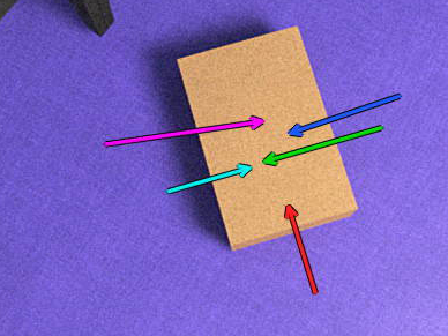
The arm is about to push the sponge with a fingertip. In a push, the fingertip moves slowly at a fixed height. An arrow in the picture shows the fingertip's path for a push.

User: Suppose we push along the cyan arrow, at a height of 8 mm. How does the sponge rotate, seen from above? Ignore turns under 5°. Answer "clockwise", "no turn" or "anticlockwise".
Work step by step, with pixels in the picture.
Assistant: The push goes from (168, 191) to (249, 168).
In the picture, it goes mostly right.
The center of mass is at (264, 138).
The push's line passes below the center of mass.
Pushing right, below the center of mass, turns it counterclockwise.
Answer: anticlockwise
